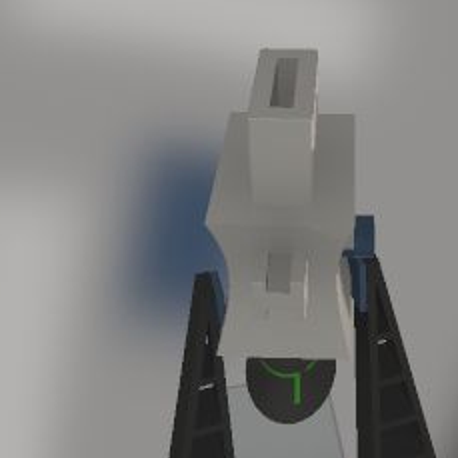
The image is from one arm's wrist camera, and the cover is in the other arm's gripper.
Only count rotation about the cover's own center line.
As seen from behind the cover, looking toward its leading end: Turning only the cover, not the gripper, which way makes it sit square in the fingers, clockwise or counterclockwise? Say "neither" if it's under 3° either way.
clockwise
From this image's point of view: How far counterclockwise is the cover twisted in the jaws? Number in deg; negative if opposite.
-19
